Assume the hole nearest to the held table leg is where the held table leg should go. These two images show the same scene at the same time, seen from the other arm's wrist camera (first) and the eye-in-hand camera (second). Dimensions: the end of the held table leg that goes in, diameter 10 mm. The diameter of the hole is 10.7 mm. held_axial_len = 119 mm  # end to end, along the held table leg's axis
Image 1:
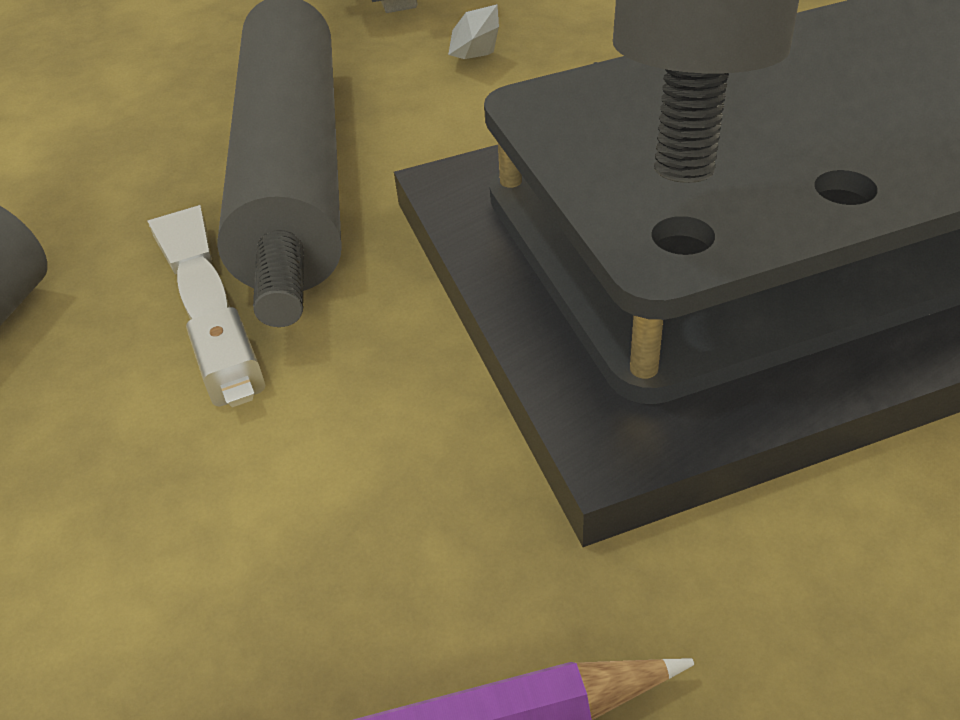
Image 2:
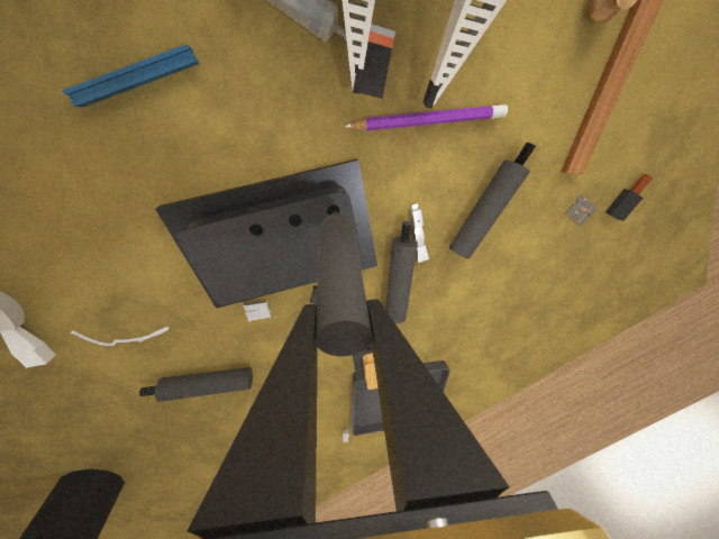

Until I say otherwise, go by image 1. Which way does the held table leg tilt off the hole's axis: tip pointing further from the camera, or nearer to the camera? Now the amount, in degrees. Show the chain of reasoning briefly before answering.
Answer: If it were straight, the held table leg would be seen about 56° from end-on
It's seen about 66° from end-on
Its tail end leans 66 - 56 = 10° further from the camera, so its tip points nearer to the camera
Final answer: 10° nearer

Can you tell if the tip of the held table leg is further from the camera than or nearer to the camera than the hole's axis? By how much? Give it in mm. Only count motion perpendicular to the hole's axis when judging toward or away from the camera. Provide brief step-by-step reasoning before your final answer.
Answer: Image 1: tip at [683, 170], hole at [683, 235]
Image 2: tip at [335, 217], hole at [333, 211]
Let g be the gap along the axis, d the offset away from image 1's camera, and s the offset to the right in image 1
s ≈ -1.0 mm
In image 1 it looks 10.4 mm out along the axis: 0.79 g + 0.61 d = 10.4
In image 2 it looks 0.2 mm across the axis (right is positive): -0.6 d - 0.8 s = 0.2
Solving: g = 12.4 mm, d = 1.0 mm
Final answer: 1.0 mm further

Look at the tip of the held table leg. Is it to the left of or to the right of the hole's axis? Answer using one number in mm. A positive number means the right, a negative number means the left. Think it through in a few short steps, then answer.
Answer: Tip at [683, 170], hole at [683, 235]
Gap along the axis ≈ 12.3 mm
Pushed straight in, it lands at [677, 231]
Its miss has a component of 6.1 px to the left
Scale that way ≈ 5.94 px/mm
Offset = 6.1 / 5.94 = 1.0 mm
Final answer: -1.0

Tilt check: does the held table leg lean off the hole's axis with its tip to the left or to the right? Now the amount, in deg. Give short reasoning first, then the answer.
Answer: Tip at [683, 170]
20 mm back along its center line: [699, 47]
If it were straight, that would be at [696, 56]
The difference has a component of 2.5 px to the right
At about 6.85 px/mm, that's 2.5 / 6.85 = 0.4 mm
Its tail end leans asin(0.4 / 20) = 1° that way, so its tip points to the left
Final answer: 1° left

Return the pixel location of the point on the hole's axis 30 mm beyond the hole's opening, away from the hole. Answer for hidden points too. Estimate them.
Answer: [701, 74]

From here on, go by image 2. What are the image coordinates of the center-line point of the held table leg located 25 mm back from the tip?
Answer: [336, 233]

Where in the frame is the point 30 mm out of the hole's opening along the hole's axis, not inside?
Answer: [337, 223]

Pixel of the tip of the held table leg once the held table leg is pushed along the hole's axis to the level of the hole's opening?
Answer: [334, 212]
